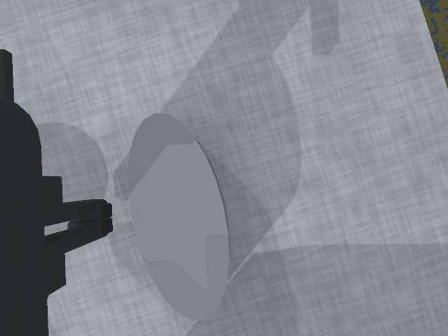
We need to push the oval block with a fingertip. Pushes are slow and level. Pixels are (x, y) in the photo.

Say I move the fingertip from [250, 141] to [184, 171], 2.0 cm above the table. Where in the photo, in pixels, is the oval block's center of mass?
[182, 213]

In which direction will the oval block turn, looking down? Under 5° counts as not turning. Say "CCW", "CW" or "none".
CCW
